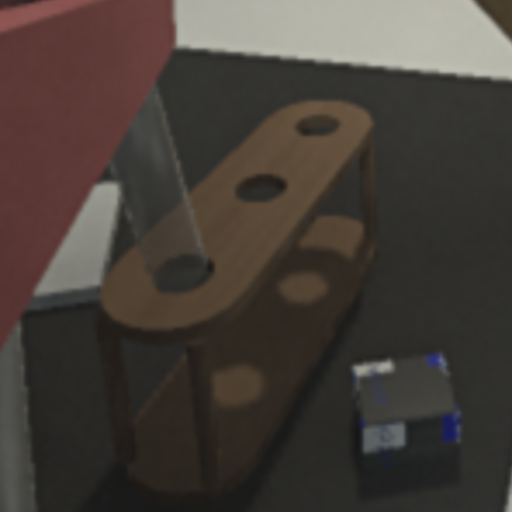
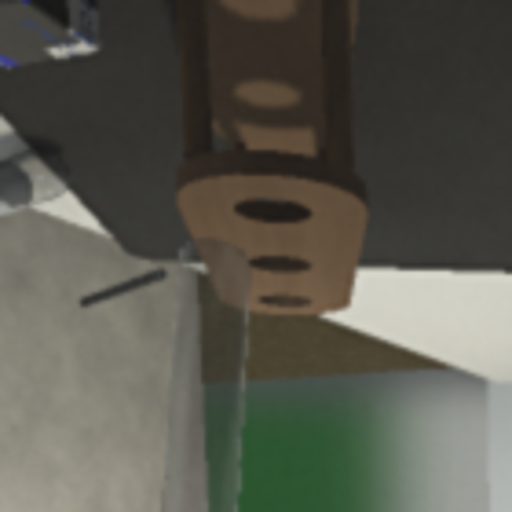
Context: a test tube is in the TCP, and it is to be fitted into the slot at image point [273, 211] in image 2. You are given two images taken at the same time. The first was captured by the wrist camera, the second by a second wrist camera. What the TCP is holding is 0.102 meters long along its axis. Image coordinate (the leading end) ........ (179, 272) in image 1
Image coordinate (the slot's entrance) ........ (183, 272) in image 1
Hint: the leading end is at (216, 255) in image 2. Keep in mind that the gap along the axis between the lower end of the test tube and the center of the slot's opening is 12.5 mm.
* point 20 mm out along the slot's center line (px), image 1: (175, 199)
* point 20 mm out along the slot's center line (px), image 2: (277, 317)
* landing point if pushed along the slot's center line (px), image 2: (212, 181)
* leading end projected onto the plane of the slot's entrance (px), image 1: (185, 321)
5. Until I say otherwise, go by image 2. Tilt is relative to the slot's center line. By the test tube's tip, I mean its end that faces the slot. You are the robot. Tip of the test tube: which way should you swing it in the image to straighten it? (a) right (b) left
b
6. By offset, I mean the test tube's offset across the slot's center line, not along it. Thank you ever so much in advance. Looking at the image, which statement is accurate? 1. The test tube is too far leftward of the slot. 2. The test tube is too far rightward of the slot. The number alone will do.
1
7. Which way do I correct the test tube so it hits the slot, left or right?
right
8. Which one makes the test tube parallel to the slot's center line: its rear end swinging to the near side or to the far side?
far side
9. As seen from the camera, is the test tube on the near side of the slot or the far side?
near
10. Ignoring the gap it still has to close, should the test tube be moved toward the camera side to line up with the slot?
No
